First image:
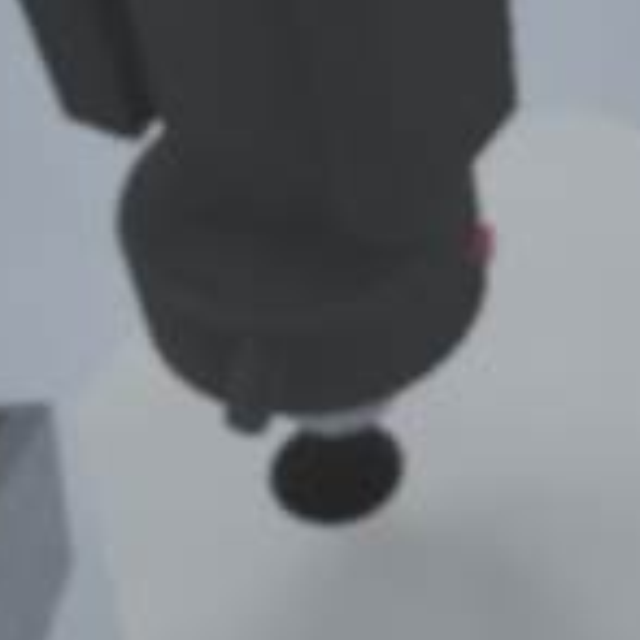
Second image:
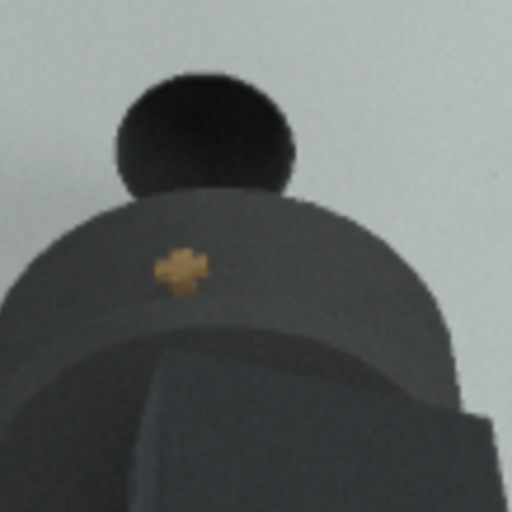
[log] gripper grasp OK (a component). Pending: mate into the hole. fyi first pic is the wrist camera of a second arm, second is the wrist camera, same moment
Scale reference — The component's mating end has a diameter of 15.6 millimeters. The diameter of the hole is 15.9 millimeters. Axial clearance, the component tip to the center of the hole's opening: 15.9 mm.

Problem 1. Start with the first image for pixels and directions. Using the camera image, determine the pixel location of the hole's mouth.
[336, 470]
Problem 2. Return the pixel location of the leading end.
[338, 385]
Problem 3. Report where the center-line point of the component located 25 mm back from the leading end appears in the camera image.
[305, 239]
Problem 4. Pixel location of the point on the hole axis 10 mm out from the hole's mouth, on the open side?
[323, 421]
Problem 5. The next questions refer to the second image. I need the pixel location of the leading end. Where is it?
[218, 269]
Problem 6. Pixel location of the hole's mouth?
[205, 154]
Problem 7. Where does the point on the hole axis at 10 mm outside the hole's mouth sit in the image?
[203, 210]
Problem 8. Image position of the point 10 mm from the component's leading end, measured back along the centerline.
[219, 336]
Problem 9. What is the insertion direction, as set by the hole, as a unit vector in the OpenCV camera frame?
[-0.01, -0.67, 0.74]
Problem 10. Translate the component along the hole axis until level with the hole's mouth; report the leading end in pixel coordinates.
[220, 177]
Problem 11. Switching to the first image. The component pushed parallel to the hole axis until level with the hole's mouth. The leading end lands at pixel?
[358, 464]
